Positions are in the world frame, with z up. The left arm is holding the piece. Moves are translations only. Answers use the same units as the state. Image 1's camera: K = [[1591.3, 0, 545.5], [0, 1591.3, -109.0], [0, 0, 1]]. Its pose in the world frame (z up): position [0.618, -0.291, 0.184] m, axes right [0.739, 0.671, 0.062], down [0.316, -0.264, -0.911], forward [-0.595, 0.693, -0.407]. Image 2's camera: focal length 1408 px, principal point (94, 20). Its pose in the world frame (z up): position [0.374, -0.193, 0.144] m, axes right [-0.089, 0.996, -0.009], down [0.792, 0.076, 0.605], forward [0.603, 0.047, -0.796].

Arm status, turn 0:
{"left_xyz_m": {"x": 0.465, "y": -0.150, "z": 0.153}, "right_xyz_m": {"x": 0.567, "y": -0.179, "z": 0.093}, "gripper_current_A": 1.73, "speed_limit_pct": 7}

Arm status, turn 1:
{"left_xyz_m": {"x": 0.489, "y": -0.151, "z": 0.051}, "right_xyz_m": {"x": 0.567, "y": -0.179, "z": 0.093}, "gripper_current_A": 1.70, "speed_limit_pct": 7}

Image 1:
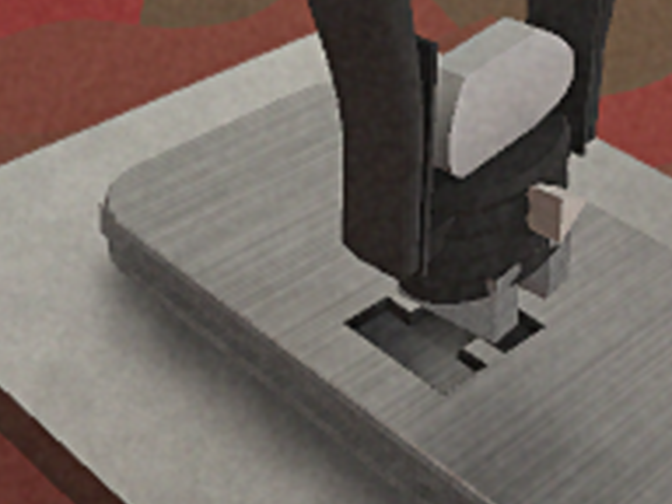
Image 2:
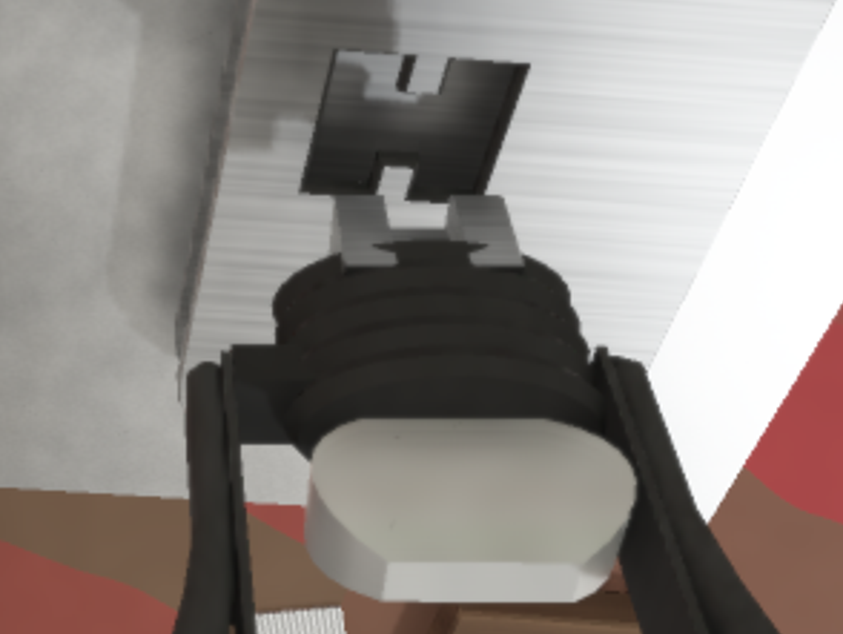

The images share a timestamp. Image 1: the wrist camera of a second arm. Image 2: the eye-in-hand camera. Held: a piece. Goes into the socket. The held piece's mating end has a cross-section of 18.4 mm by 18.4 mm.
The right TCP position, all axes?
{"x": 0.567, "y": -0.179, "z": 0.093}
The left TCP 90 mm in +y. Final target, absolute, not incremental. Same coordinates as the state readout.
{"x": 0.489, "y": -0.061, "z": 0.051}
